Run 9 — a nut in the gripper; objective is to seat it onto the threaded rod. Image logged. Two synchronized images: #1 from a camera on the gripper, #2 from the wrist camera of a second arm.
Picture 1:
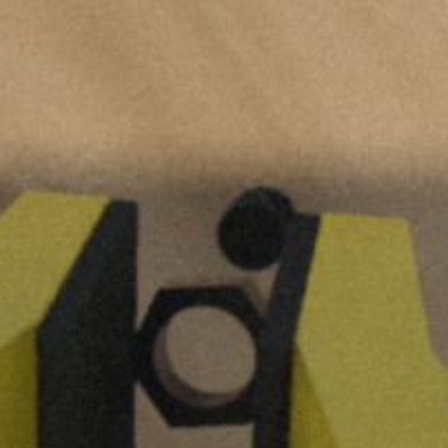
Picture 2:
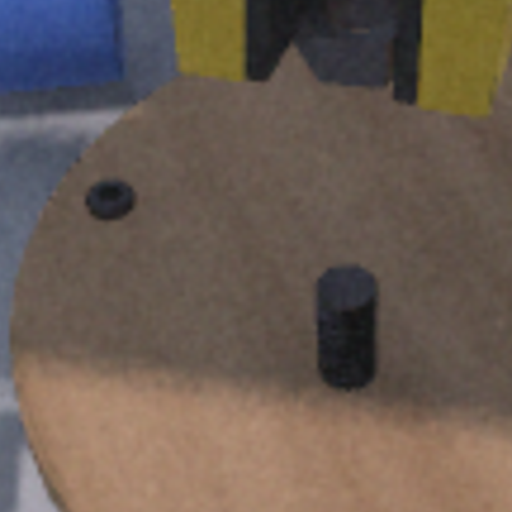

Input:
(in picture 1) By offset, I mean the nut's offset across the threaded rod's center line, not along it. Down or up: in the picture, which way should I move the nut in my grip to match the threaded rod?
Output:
up

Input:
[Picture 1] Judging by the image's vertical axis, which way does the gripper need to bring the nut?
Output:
Up
